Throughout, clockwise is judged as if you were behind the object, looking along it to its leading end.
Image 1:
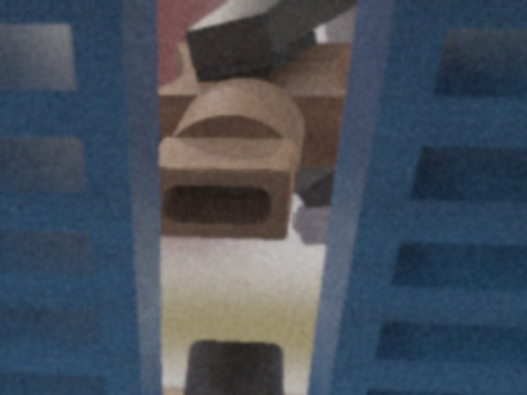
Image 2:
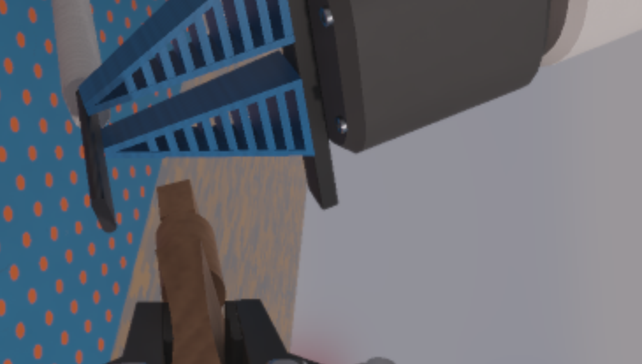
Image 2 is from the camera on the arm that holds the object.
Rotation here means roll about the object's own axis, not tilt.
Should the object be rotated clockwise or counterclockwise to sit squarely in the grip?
Clockwise
